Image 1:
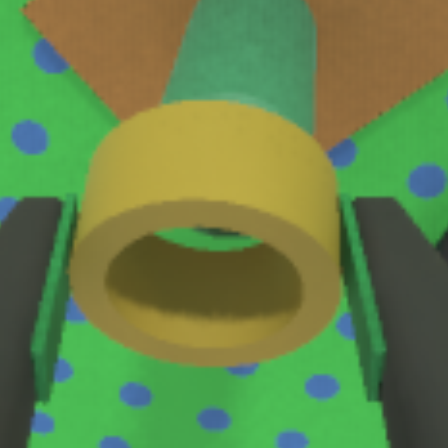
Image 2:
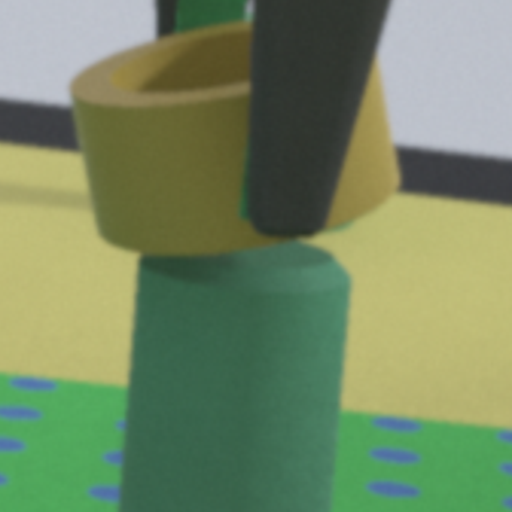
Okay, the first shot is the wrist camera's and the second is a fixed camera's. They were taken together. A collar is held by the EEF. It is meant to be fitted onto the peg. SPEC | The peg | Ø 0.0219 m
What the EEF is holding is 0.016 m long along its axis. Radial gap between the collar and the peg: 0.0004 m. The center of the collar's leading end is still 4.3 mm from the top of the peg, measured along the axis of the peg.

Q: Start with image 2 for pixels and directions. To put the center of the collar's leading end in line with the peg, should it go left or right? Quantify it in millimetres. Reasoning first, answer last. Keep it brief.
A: Leading end at (247, 205), peg at (245, 249)
Gap along the axis ≈ 4.3 mm
Pushed straight on, it lands at (243, 246)
Its miss has a component of 2.6 px left
Scale that way ≈ 9.83 px/mm
Offset = 2.6 / 9.83 = 0.3 mm
Answer: right, 0.3 mm
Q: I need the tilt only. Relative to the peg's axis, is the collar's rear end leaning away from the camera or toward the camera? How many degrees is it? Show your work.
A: If it were straight, the collar would be seen about 80° from end-on
It's seen about 74° from end-on
Its rear end leans 80 - 74 = 6° toward the camera, so its leading end points away from the camera
Answer: toward, 6°
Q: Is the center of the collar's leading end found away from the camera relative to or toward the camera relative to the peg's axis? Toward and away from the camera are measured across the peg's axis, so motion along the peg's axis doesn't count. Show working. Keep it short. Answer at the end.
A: Image 2: leading end at (247, 205), peg at (245, 249)
Image 1: leading end at (212, 192), peg at (226, 175)
Let g be the gap along the axis, d the offset away from image 2's camera, and s the offset to the right in image 2
s ≈ -0.3 mm
In image 2 it looks 4.5 mm out along the axis: 0.98 g + 0.19 d = 4.5
In image 1 it looks -1.4 mm across the axis (right is positive): -0.99 d + 0.12 s = -1.4
Solving: g = 4.3 mm, d = 1.4 mm
Answer: away
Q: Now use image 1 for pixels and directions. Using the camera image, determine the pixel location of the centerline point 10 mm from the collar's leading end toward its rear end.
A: (207, 253)
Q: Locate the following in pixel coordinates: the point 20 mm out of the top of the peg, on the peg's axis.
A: (209, 265)
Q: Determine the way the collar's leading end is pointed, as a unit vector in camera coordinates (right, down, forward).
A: [0.06, -0.61, 0.79]
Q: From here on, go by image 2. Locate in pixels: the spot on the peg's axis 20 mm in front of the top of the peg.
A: (262, 57)
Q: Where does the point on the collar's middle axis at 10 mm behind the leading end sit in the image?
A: (230, 113)
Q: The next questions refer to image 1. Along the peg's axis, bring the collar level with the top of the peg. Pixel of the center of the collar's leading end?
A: (215, 174)
